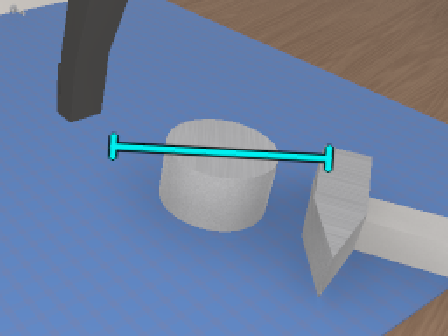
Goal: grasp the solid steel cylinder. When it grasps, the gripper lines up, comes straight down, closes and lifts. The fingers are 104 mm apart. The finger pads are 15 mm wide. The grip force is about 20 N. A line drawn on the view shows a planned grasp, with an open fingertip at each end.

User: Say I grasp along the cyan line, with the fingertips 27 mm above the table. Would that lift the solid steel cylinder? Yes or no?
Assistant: Yes
